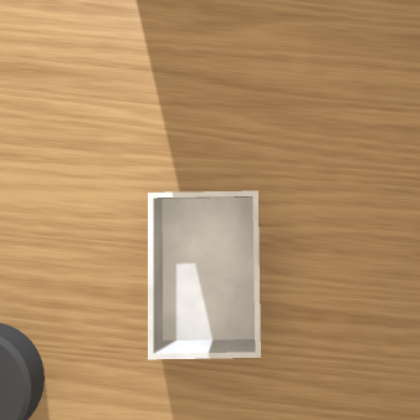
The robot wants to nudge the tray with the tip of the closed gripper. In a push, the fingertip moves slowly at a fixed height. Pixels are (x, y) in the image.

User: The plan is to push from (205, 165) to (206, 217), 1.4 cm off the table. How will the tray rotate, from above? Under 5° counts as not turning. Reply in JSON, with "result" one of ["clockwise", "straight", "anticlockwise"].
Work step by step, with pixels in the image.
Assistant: In the image, it goes mostly down.
The center of mass is at (207, 269).
The push's line passes through the center of mass.
Pushing down, through the center of mass, slides it with almost no turn.
Answer: {"result": "straight"}
